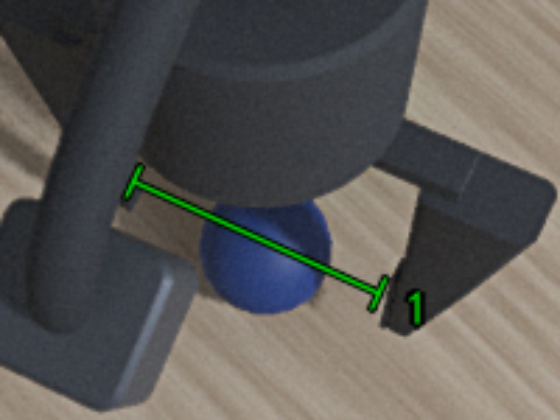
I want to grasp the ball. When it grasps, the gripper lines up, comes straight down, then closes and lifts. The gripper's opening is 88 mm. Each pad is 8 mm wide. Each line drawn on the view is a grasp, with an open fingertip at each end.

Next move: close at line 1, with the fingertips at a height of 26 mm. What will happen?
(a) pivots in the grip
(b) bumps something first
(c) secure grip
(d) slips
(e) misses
c
